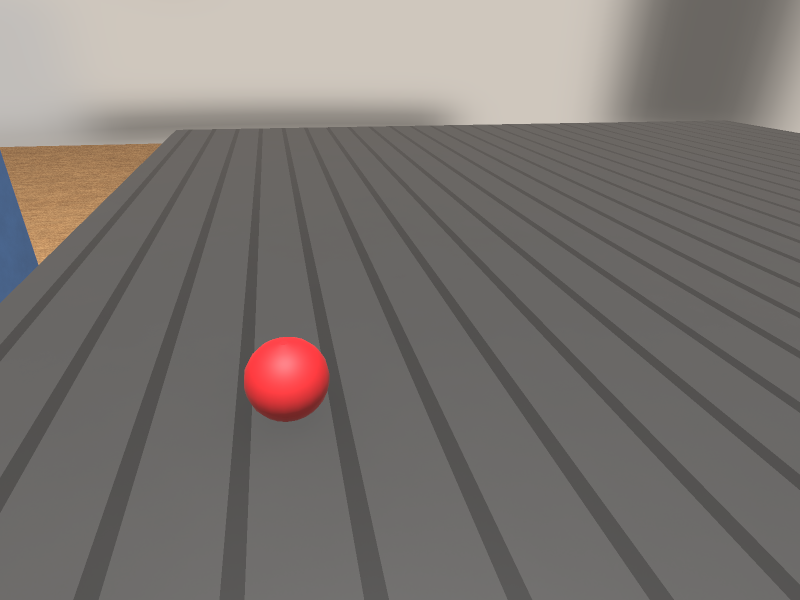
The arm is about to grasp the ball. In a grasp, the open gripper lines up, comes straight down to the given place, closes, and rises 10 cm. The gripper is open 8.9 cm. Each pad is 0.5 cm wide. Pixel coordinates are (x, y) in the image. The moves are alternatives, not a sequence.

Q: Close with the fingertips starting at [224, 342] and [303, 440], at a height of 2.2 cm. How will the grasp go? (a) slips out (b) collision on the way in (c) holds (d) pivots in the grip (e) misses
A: a

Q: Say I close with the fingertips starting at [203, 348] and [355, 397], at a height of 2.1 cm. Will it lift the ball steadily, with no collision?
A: Yes.

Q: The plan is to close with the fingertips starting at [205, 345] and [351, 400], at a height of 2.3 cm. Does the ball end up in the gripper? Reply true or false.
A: true
